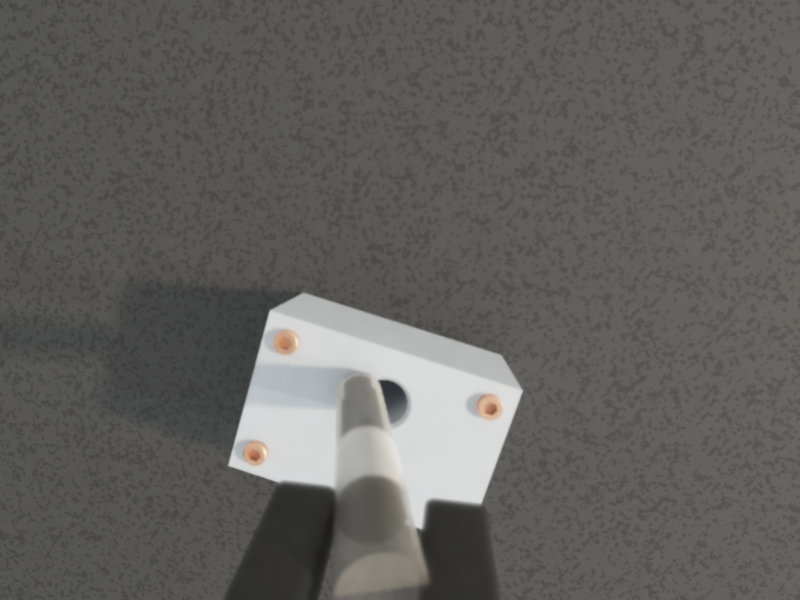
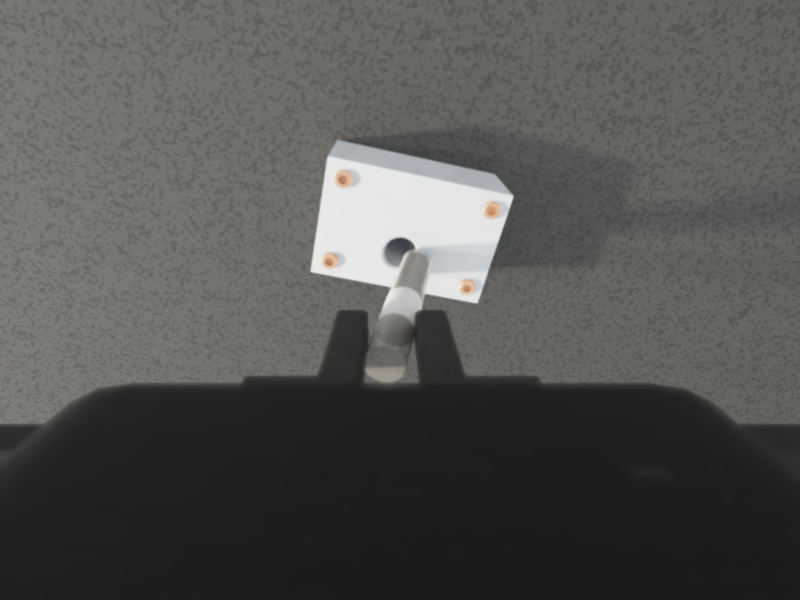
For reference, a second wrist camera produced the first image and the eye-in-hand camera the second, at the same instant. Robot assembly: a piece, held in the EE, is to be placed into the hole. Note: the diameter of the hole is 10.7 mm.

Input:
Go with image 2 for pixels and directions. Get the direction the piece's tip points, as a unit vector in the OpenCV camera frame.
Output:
[0.18, -0.45, 0.87]

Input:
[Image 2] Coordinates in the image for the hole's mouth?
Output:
(400, 253)

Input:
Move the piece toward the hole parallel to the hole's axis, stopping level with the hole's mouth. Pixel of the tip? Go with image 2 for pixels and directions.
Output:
(417, 260)

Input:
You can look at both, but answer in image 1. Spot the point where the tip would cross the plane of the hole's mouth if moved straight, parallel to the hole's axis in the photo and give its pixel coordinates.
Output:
(359, 390)

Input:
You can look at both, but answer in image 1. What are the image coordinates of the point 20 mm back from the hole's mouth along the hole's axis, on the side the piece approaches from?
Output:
(373, 445)

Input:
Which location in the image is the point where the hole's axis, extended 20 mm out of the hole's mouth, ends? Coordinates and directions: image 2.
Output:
(401, 280)

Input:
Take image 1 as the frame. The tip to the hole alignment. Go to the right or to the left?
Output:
Right

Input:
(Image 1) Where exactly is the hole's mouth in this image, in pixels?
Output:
(383, 403)

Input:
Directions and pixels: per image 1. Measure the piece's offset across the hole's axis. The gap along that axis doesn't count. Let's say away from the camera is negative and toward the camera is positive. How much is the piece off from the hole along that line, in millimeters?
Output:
+1.3 mm

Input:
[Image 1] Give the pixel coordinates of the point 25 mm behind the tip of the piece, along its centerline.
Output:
(364, 445)

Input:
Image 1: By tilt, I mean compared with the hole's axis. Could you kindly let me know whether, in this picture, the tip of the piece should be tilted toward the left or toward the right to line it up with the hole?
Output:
The tip should be tilted toward the right.

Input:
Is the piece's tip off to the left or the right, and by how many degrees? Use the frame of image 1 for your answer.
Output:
The left, 10°

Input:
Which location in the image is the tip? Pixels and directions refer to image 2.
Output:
(417, 261)

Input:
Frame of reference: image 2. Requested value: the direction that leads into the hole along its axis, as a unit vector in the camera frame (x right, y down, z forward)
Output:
[0.00, -0.46, 0.89]

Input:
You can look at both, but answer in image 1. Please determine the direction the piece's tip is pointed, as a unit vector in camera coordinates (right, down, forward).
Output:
[-0.11, -0.15, 0.98]

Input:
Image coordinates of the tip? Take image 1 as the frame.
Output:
(358, 391)

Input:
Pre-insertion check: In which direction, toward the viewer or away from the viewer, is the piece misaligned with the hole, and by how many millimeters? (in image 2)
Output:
Away from the viewer, 3.1 mm
